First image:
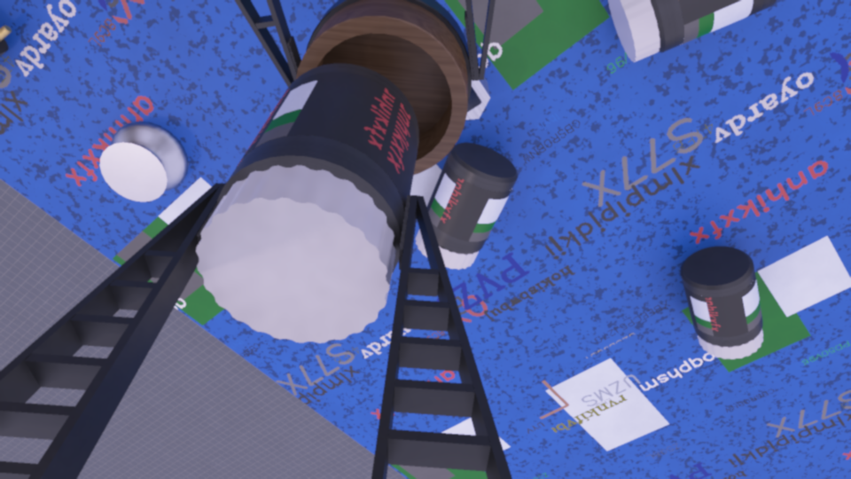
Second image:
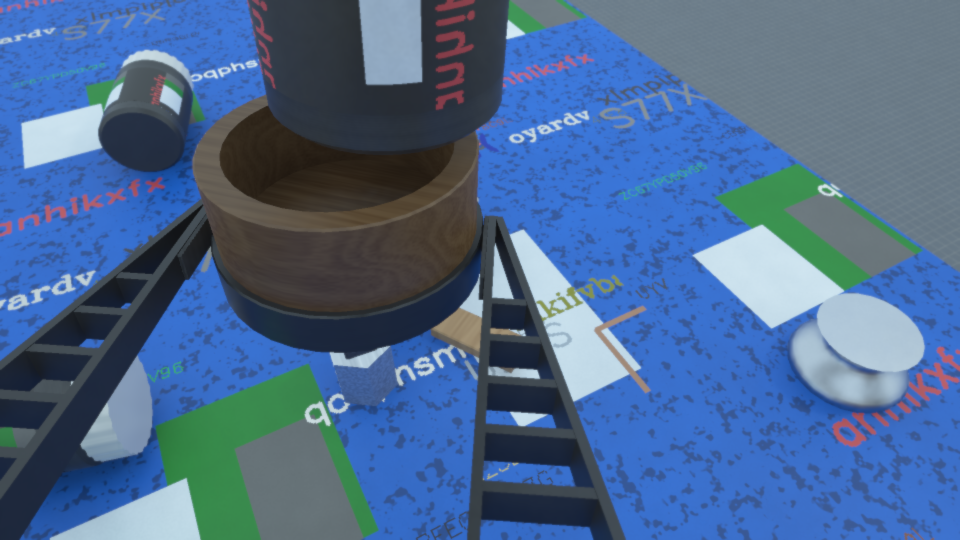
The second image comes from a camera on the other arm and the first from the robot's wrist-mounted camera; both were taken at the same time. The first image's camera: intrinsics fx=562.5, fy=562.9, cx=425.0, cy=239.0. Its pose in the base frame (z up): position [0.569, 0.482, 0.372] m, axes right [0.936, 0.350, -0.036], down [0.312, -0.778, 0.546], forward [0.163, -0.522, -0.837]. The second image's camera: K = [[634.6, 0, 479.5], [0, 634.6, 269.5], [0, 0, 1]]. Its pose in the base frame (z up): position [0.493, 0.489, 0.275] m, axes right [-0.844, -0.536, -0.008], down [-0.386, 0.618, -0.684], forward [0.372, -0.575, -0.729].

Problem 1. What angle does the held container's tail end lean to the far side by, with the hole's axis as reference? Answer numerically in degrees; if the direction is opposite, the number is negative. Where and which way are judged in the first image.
0.5
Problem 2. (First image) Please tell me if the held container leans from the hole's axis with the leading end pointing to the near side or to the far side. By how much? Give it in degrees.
0.5° to the near side
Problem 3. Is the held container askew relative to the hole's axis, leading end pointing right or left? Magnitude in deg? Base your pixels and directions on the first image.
0.7° right
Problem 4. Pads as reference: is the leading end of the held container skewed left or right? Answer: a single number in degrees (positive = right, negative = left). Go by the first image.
0.8
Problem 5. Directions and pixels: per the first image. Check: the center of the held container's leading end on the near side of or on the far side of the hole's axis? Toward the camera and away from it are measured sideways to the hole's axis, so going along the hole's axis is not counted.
far side
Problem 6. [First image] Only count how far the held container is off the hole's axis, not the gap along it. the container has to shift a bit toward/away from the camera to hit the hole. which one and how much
toward, 7 mm
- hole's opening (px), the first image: (380, 105)
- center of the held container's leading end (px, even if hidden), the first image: (349, 129)
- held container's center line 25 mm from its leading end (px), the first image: (333, 172)
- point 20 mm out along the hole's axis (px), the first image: (372, 135)
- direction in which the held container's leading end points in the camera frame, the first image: [0.07, -0.61, 0.79]
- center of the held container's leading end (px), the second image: (387, 98)
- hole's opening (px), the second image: (339, 142)
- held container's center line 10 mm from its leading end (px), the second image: (384, 47)
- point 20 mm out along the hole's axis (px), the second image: (325, 41)
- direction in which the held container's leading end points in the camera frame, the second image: [-0.04, 0.74, 0.67]
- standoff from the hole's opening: 8 mm
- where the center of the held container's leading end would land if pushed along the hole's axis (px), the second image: (390, 137)
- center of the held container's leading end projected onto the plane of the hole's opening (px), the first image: (353, 117)
